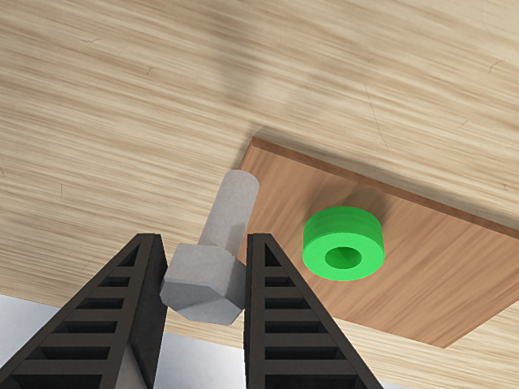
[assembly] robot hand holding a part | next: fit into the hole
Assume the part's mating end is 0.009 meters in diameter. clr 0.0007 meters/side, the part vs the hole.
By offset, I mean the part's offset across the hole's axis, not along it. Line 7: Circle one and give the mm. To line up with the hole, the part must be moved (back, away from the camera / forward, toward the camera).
Back, away from the camera, 28.3 mm

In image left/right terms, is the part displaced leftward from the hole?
Yes

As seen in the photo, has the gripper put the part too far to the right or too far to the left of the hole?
It has put it too far to the left.

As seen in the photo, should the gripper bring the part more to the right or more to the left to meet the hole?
It should bring it more to the right.

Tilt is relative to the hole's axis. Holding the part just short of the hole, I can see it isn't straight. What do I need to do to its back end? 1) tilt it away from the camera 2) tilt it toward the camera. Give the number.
2

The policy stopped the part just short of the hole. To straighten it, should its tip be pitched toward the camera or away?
Its tip should be pitched away from the camera.

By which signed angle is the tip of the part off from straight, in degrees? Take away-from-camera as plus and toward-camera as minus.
-4°

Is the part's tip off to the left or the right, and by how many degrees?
The right, 8°
